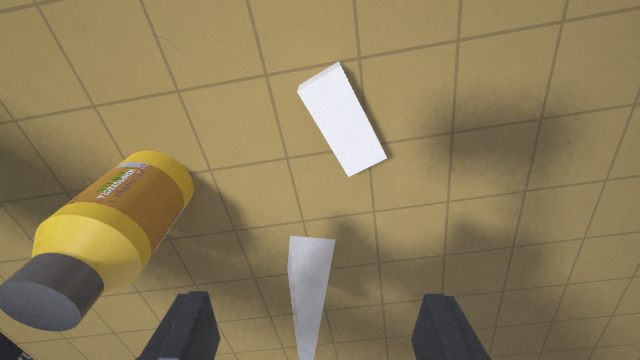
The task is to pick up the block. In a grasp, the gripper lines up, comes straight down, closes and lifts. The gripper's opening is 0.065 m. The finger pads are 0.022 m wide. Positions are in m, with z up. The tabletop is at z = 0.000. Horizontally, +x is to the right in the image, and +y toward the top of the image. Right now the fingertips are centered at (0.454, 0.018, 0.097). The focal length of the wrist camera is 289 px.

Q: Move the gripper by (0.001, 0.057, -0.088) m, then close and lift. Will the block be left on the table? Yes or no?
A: No

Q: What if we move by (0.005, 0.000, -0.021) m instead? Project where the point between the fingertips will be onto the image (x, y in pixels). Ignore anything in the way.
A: (328, 266)

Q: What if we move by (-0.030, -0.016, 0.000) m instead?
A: (232, 345)

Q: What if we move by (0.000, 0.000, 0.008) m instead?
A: (315, 340)

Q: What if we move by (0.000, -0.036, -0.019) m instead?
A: (316, 329)

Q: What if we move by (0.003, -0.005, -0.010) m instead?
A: (324, 300)
